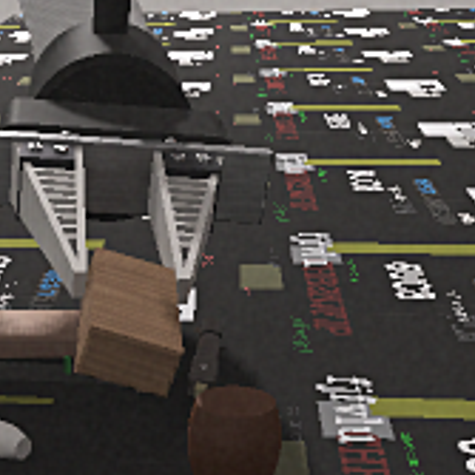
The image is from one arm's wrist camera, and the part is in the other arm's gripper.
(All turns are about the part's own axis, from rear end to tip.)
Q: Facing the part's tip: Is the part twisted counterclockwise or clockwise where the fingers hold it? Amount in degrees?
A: 12° clockwise
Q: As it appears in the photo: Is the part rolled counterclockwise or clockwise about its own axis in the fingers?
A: Clockwise
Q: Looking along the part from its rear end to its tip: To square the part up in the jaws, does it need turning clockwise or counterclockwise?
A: Clockwise
